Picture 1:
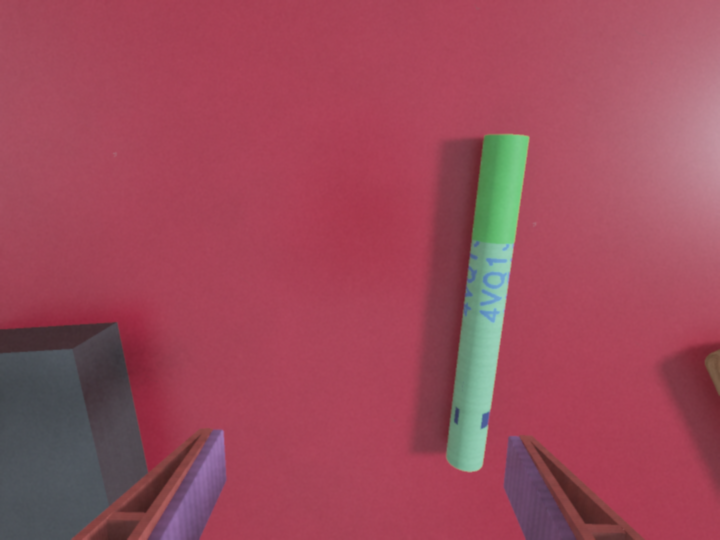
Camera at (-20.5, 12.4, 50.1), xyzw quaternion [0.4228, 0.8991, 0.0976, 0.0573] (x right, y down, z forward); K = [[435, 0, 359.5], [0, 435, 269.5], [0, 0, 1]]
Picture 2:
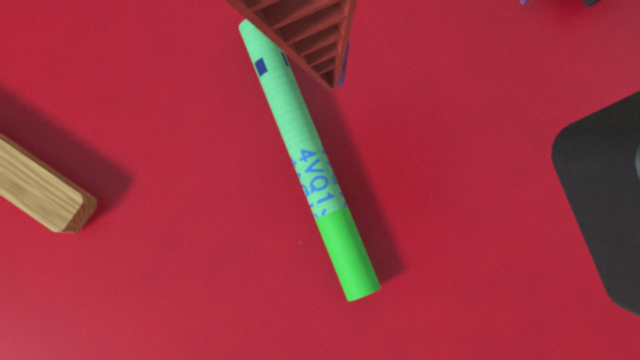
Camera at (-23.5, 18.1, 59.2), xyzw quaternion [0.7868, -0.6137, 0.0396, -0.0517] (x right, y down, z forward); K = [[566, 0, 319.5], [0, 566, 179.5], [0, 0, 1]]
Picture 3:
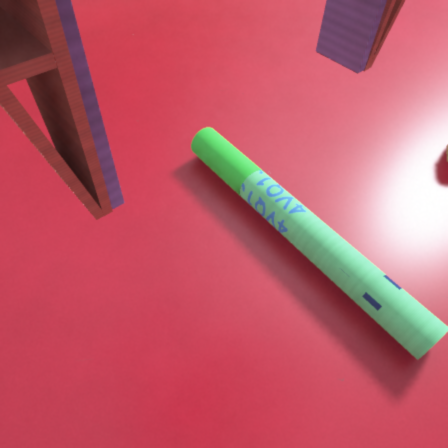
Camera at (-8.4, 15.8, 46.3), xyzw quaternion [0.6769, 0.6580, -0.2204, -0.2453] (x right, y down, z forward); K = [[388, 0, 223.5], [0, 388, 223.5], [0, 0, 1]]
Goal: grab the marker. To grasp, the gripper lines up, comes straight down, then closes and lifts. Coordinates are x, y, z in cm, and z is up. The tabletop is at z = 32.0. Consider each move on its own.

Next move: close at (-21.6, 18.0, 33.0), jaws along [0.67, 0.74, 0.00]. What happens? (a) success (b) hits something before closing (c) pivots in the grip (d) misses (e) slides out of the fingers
b

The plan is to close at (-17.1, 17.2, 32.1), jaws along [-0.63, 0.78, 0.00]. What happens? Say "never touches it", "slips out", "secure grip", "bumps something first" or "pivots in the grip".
bumps something first

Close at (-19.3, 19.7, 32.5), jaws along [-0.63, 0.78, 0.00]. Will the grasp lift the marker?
Yes

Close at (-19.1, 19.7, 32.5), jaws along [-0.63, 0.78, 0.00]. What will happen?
It's held firmly, and lifts cleanly.

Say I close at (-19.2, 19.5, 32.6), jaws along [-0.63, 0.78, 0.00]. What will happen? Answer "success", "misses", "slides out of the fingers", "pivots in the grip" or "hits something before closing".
success

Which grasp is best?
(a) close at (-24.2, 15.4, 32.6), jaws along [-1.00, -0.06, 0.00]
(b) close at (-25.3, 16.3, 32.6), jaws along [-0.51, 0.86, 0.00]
(b)

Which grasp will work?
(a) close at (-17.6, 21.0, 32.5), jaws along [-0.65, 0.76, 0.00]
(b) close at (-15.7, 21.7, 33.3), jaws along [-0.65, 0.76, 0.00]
(a)
